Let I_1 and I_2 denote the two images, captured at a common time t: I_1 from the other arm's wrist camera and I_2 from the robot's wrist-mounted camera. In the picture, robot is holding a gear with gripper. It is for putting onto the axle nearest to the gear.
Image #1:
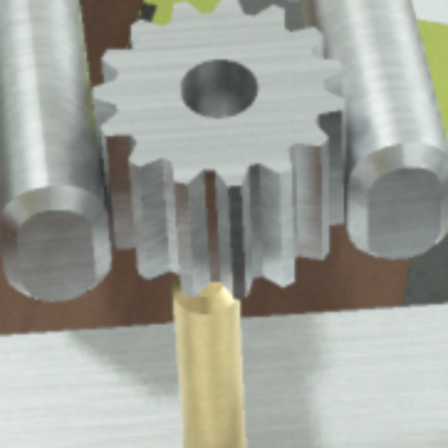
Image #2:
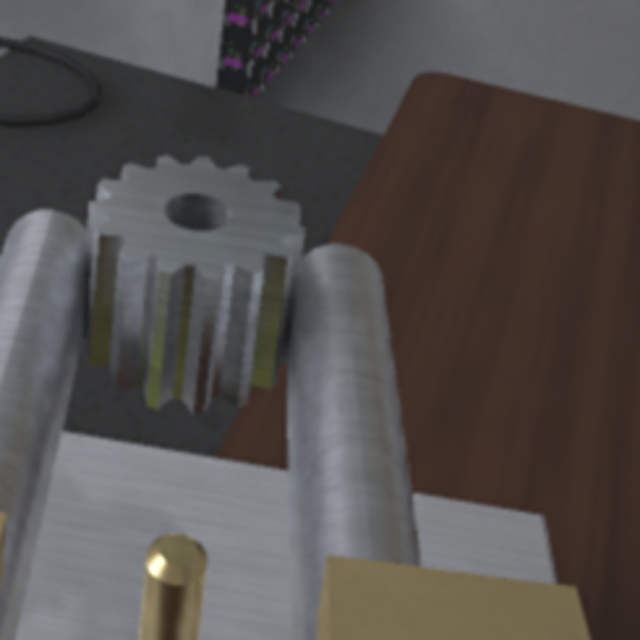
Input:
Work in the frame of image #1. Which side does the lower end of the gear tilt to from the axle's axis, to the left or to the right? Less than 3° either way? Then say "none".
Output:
none

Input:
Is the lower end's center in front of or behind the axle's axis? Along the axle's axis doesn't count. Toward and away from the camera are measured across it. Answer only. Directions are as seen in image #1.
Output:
In front

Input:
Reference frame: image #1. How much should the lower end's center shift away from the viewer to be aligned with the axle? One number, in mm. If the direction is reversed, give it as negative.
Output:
+9
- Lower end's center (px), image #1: (224, 201)
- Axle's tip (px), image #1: (204, 279)
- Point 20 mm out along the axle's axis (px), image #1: (198, 174)
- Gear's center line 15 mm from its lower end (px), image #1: (220, 115)
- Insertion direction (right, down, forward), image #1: [0.05, 0.75, 0.66]
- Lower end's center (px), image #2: (184, 338)
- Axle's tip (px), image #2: (178, 549)
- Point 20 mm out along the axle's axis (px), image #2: (191, 425)
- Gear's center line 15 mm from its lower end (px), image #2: (194, 241)
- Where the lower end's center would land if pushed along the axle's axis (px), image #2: (168, 493)
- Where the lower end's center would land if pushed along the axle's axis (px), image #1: (231, 338)

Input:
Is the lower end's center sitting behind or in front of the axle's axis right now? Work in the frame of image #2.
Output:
Behind
